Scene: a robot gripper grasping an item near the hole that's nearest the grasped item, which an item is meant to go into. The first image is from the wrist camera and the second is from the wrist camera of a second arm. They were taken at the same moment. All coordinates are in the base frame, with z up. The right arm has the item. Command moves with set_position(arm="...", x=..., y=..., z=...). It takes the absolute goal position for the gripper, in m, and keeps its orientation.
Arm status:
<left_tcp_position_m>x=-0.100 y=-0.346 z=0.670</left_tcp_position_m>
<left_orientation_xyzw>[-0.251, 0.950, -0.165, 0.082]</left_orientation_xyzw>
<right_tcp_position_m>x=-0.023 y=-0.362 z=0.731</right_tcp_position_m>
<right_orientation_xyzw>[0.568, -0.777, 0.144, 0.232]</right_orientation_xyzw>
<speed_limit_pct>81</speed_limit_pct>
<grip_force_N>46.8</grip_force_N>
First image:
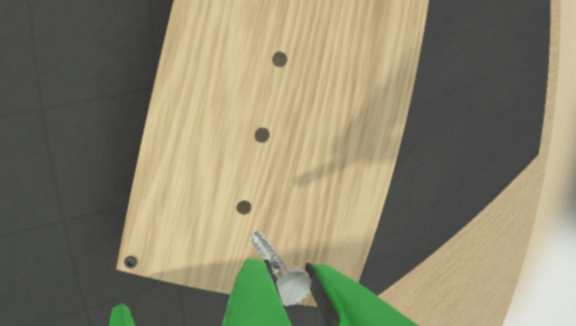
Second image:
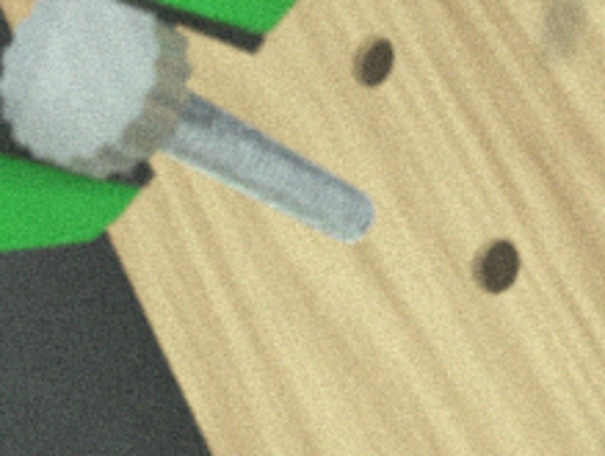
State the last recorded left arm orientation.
[-0.251, 0.950, -0.165, 0.082]
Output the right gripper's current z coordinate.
0.731 m
